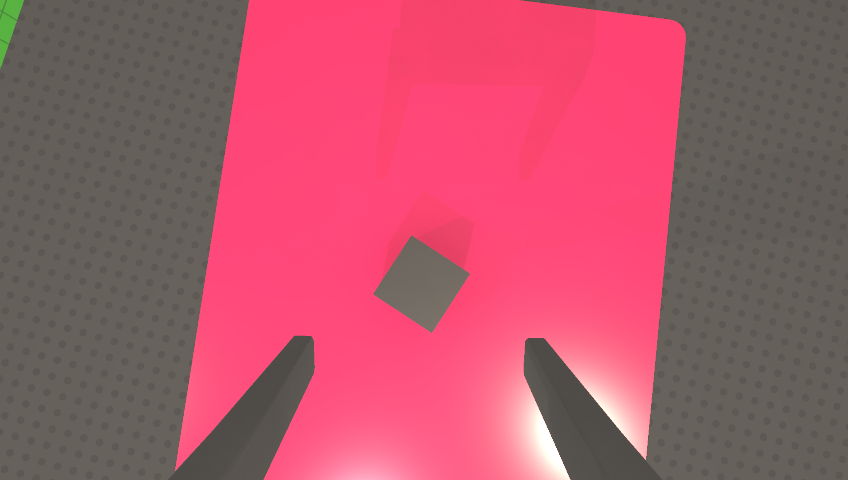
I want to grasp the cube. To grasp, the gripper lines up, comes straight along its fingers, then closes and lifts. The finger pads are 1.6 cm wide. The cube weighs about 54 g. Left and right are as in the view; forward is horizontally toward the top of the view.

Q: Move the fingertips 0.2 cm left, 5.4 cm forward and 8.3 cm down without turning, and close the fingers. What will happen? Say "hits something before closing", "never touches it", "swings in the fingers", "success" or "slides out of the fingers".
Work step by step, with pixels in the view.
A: Open fingertips: [347, 227] and [484, 229]
Their height above the table: 3.5 cm
Way in: clear.
The fingers overlap it by 0.6 cm from their tips.
They meet a corner or a slope.
That's too steep for friction to hold.
Answer: slides out of the fingers
